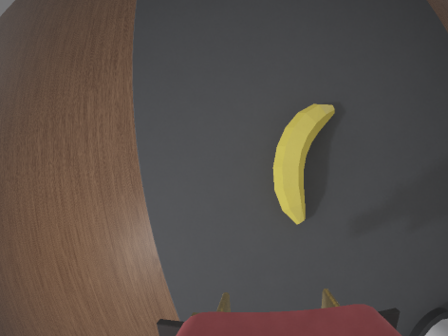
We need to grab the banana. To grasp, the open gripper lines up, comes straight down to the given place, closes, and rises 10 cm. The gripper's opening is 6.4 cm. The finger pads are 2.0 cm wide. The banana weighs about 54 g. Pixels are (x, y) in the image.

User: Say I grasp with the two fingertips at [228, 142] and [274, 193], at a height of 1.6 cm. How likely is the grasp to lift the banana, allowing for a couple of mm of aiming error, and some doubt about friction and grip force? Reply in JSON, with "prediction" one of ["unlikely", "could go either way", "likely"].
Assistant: {"prediction": "unlikely"}
